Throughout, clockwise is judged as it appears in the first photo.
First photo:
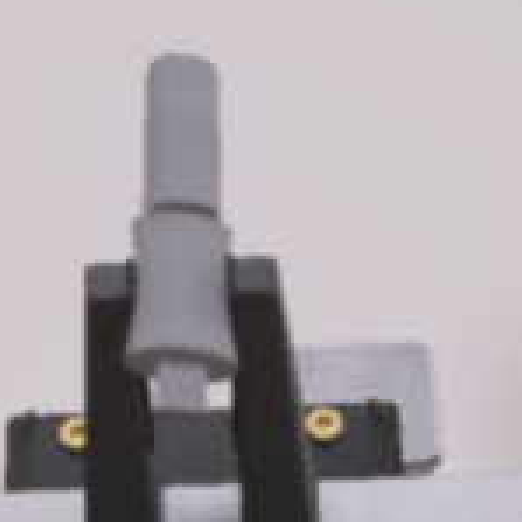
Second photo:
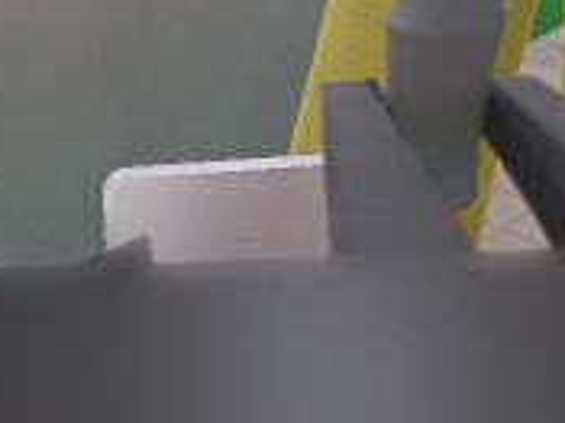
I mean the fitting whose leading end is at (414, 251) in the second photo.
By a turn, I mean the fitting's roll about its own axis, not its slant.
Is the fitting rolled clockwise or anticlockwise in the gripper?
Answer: clockwise
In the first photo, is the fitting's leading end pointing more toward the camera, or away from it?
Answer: toward
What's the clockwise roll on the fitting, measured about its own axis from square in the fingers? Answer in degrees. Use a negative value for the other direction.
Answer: +10
